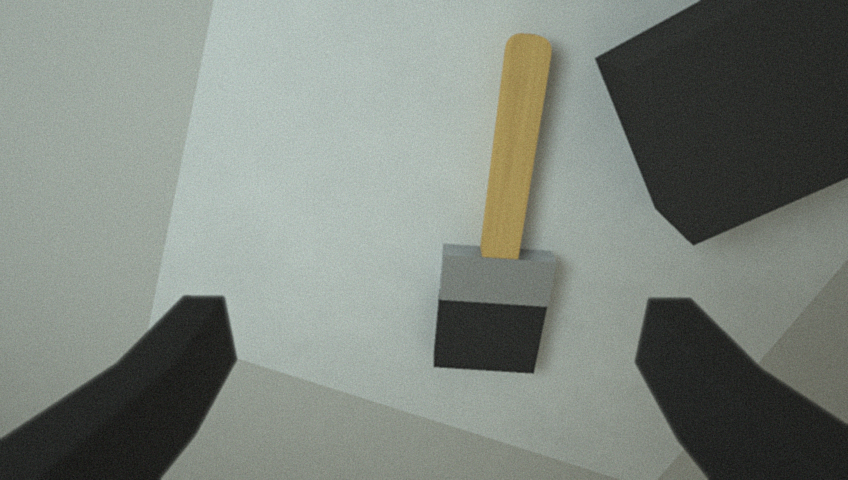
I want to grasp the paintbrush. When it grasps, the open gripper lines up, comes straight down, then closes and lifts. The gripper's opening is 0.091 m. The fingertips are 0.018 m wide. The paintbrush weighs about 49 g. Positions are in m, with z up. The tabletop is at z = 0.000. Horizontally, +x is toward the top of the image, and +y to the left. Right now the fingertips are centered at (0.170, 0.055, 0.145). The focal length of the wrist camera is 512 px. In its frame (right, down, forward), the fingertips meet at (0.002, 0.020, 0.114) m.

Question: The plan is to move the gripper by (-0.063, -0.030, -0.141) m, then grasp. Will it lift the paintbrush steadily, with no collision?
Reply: Yes

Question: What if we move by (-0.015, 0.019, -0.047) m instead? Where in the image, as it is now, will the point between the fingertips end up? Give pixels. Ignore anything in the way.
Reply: (374, 282)

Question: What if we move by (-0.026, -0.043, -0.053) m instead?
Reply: (560, 303)

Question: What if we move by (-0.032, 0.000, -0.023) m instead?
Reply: (433, 376)
